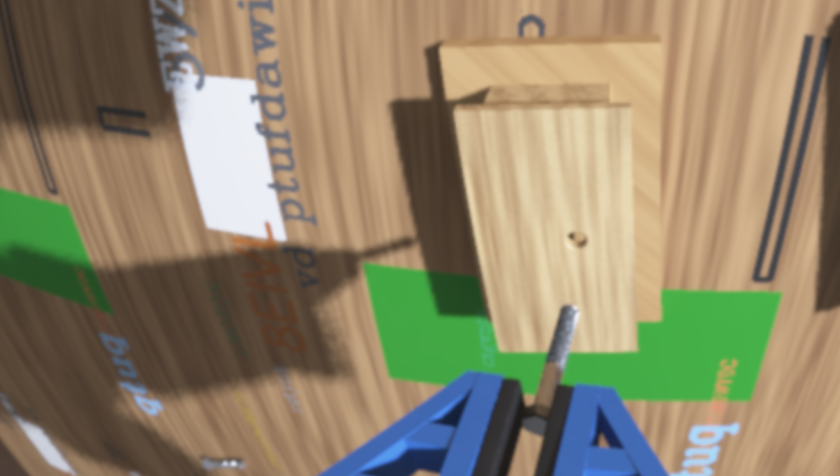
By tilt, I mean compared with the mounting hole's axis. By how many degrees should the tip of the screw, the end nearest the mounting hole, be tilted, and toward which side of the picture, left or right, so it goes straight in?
7.5° to the left
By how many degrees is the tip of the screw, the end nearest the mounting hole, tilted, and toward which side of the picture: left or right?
7.5° to the right
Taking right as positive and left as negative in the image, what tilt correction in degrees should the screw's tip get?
-7.5°
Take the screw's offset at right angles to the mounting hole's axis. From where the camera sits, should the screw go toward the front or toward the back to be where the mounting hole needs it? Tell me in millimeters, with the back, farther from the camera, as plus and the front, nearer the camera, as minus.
+1.1 mm
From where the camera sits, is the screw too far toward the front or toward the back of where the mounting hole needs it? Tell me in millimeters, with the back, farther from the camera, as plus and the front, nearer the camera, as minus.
-1.1 mm
